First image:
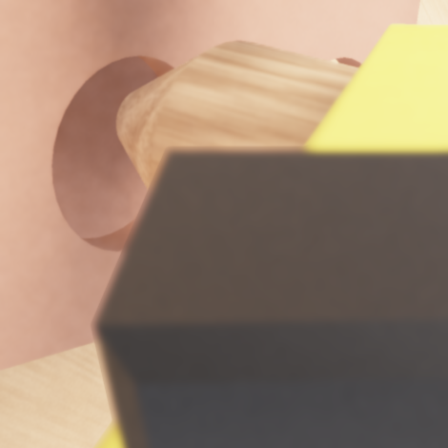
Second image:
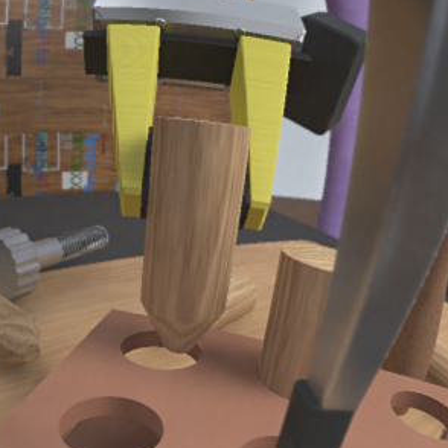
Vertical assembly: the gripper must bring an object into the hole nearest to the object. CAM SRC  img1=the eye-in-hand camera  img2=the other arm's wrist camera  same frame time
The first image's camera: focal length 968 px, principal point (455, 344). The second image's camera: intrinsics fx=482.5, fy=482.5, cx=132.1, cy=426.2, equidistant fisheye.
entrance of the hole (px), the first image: (134, 156)
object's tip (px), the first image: (140, 121)
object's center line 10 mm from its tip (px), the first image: (191, 136)
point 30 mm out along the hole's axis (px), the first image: (290, 210)
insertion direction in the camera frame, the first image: [-0.85, -0.33, 0.41]
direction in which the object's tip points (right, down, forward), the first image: [-0.85, -0.32, 0.41]
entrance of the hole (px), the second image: (161, 348)
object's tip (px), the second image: (177, 347)
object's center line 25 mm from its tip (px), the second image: (185, 282)
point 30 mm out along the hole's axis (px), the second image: (168, 270)
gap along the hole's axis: 2 mm
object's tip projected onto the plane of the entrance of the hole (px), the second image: (177, 351)
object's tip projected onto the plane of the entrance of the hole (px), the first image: (133, 118)
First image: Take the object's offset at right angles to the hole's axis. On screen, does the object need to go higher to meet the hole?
No
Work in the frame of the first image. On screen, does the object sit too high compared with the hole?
Yes
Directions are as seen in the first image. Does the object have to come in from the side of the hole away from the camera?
No
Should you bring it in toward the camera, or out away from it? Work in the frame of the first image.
Out away from it
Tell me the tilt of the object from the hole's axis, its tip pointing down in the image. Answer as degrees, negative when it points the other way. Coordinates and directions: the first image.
0.6
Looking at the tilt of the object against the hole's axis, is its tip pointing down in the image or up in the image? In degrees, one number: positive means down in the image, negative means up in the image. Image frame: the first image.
0.6
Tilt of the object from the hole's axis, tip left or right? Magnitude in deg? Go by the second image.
0.6 degrees left
